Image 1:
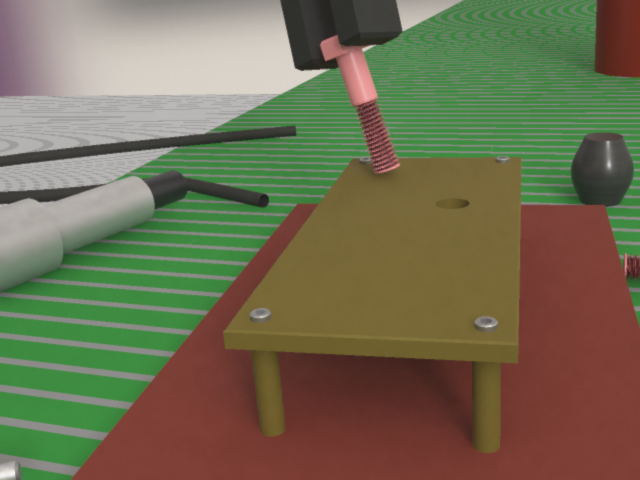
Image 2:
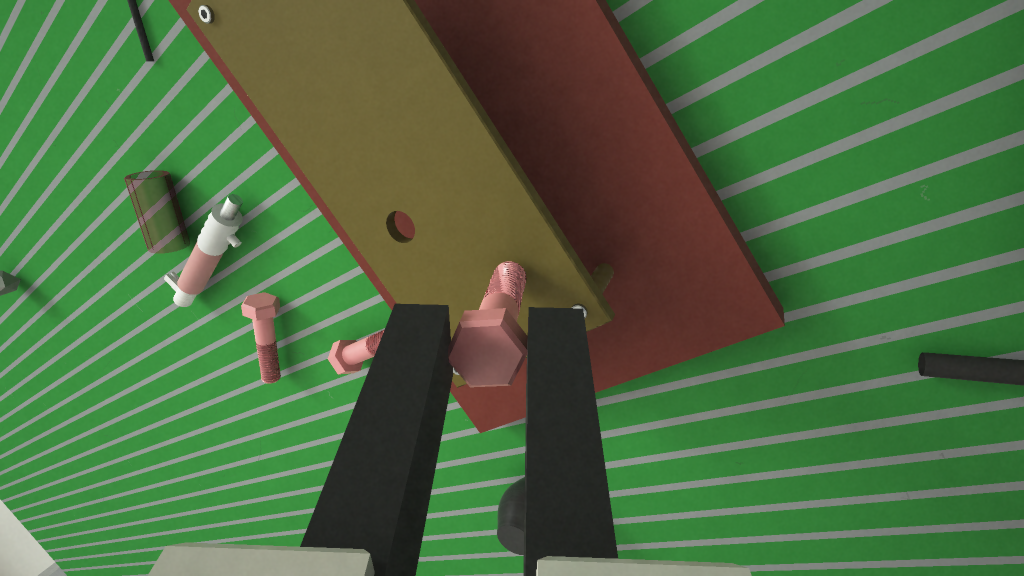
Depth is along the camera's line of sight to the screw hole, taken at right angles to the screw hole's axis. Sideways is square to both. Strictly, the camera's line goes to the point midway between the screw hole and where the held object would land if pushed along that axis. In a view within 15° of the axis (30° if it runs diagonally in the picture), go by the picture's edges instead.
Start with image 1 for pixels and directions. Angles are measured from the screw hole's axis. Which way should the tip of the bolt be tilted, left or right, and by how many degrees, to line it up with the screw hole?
Left, 16 degrees
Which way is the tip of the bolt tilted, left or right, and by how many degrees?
Right, 16 degrees
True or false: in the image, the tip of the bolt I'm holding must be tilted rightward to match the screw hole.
False
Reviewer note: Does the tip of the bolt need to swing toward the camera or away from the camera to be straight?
The tip needs to swing 8° away from the camera.
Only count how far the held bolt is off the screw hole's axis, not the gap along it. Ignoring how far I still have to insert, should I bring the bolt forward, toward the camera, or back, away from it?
I should bring it forward.
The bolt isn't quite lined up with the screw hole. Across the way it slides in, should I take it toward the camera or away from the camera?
toward
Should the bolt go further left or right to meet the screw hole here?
right
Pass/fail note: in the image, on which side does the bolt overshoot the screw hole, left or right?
Left
